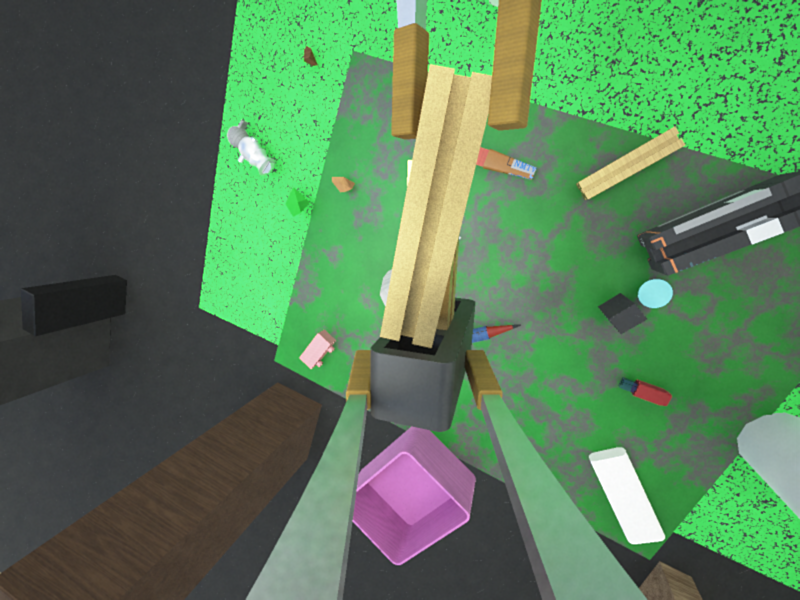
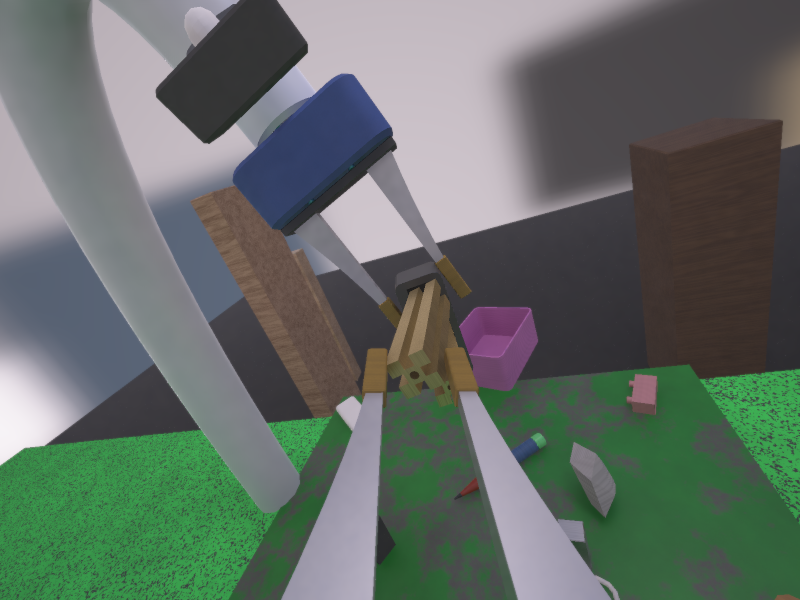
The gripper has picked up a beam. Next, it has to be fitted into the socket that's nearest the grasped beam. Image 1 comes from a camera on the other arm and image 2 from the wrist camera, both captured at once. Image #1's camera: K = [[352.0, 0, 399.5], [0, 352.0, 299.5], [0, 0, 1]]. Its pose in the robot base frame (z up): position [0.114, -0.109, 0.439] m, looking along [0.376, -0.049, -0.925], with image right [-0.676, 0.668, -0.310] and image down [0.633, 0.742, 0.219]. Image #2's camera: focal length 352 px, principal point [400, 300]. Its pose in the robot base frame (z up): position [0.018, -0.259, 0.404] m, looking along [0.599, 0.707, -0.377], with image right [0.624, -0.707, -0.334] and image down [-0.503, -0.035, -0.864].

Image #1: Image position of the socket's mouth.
[415, 341]

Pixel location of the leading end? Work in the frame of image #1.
[408, 331]

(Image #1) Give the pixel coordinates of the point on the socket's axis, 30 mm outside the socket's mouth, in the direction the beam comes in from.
[418, 269]

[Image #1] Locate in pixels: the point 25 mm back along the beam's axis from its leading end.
[420, 273]

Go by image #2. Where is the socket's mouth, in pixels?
[425, 297]

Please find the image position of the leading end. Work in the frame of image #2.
[429, 297]

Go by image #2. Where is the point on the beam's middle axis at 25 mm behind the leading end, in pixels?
[426, 313]

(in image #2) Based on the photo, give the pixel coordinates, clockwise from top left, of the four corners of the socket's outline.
[406, 289], [434, 279], [443, 305], [416, 315]

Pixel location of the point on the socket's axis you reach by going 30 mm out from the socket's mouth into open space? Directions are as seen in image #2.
[428, 314]

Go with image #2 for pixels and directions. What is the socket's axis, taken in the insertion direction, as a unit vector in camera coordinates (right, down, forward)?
[0.00, -0.34, 0.94]

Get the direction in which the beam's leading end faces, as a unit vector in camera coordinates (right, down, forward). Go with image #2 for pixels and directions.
[0.15, -0.39, 0.91]

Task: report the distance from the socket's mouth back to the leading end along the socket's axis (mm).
4

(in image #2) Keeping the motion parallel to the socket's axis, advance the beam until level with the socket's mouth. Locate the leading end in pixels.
[429, 295]

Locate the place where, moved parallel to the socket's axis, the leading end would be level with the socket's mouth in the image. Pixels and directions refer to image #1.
[407, 340]

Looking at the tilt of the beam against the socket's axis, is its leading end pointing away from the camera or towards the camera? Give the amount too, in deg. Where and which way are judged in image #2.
1° towards

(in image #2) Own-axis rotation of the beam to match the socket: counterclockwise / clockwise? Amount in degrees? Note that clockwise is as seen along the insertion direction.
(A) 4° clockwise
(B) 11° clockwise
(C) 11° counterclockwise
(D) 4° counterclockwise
B

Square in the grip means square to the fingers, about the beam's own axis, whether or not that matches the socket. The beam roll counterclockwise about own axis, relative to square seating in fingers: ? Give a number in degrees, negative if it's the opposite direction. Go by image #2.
32

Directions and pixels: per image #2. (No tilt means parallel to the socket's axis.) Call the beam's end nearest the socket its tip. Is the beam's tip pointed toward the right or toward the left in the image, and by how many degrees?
Toward the right, 10°
